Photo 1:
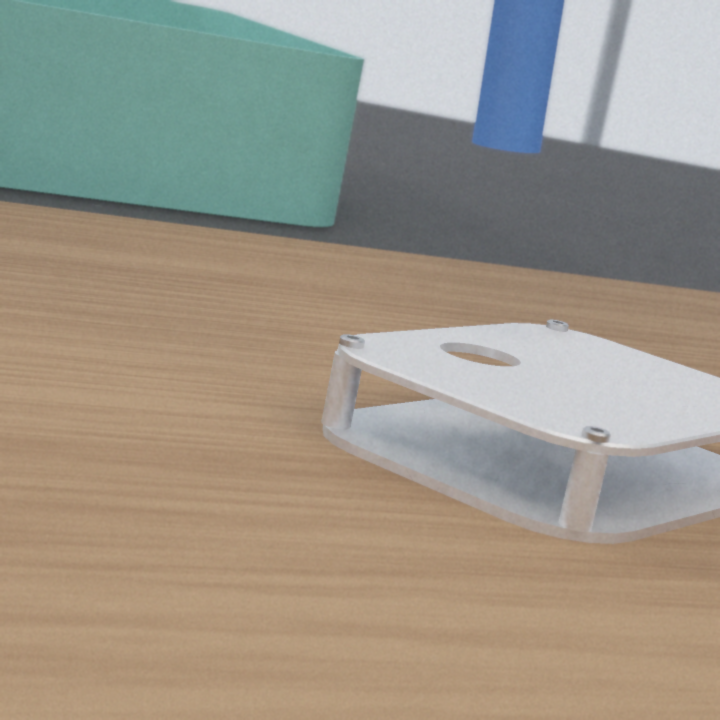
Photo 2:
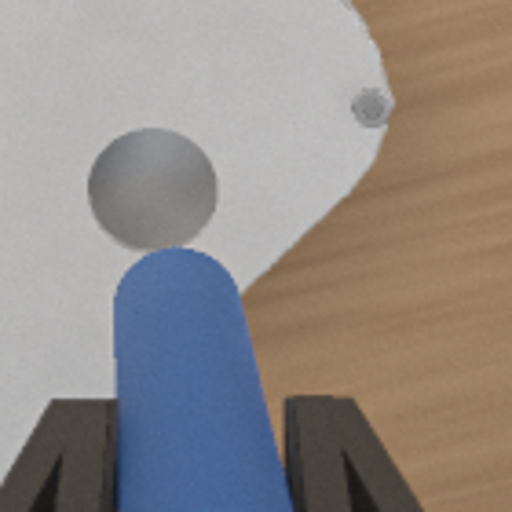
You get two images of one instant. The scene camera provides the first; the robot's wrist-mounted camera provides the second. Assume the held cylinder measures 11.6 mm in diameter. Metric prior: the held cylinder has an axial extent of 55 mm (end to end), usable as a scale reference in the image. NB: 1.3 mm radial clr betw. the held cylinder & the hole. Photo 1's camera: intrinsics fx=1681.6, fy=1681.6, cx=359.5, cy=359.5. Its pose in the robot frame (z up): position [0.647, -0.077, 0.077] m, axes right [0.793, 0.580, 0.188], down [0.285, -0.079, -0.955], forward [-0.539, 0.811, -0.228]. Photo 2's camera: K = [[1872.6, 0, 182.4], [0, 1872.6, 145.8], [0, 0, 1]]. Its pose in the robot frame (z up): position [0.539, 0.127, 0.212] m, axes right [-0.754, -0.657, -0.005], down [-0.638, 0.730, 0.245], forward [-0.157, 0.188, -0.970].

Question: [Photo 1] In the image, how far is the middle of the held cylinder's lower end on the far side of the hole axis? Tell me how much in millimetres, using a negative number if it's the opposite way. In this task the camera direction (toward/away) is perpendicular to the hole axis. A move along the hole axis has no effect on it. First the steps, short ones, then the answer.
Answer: Photo 1: tip at [506, 146], hole at [480, 354]
Photo 2: tip at [177, 309], hole at [152, 191]
Let g be the gap along the axis, d the offset away from photo 1's camera, and s the offset to the right in photo 1
s ≈ -3.1 mm
In photo 1 it looks 35.1 mm out along the axis: 0.98 g + 0.21 d = 35.1
In photo 2 it looks 10.4 mm out along the axis: 0.27 g + 0.96 d - 0.11 s = 10.4
Solving: g = 35.7 mm, d = 0.4 mm
So: 0.4
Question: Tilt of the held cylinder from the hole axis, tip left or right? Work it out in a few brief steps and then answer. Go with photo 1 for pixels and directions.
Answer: Tip at [506, 146]
20 mm back along its center line: [525, 27]
If it were straight, that would be at [531, 28]
The difference has a component of 6.1 px left
At about 6.05 px/mm, that's 6.1 / 6.05 = 1.0 mm
Its back end leans asin(1.0 / 20) = 3° that way, so its tip points right
So: right
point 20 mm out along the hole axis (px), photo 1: [504, 241]
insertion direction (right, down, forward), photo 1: [-0.19, 0.96, 0.23]
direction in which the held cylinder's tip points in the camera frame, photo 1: [-0.14, 0.96, 0.24]
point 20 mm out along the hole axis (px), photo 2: [148, 246]
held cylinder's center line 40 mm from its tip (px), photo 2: [202, 494]
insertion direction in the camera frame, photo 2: [0.00, -0.24, 0.97]
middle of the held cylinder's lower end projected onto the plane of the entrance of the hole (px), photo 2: [179, 200]
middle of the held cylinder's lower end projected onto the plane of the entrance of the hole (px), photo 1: [463, 350]
